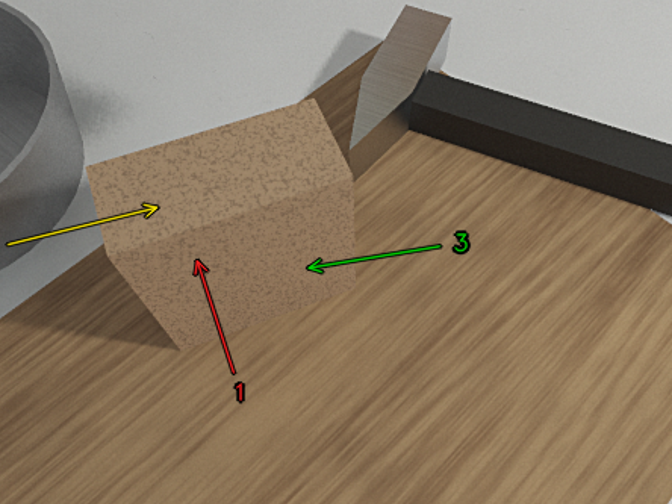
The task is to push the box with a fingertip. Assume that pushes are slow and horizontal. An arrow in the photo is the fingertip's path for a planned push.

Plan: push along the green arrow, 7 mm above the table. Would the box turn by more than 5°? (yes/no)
no
